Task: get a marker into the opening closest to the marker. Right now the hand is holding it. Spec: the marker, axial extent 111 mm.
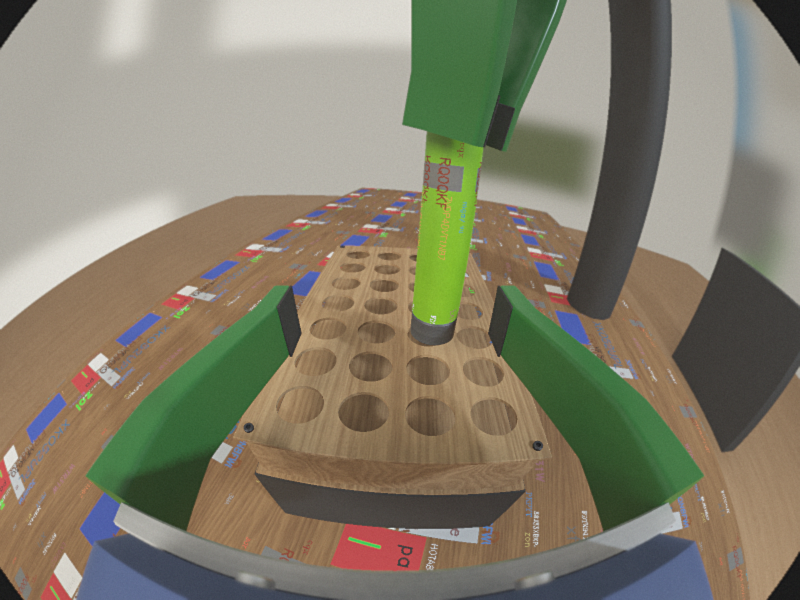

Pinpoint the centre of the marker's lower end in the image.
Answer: [431, 333]
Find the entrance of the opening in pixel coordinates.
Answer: [428, 369]
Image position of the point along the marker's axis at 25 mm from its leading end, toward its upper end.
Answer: [439, 279]
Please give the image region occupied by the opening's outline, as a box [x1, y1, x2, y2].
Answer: [406, 354, 449, 385]
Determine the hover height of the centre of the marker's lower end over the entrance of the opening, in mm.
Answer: 21.2
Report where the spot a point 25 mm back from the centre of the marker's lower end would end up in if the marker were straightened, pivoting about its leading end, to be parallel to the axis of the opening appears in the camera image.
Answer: [439, 279]
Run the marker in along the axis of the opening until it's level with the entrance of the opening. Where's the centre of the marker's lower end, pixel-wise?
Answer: [426, 369]
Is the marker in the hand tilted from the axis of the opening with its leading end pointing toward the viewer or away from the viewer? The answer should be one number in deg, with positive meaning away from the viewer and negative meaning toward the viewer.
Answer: 0
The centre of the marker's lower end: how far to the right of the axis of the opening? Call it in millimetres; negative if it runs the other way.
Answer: -0.8
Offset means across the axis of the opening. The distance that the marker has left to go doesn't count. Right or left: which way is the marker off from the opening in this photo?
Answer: It's off to the left.
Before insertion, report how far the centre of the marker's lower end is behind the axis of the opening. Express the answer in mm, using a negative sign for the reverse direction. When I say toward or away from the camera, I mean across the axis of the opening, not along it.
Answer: -0.3
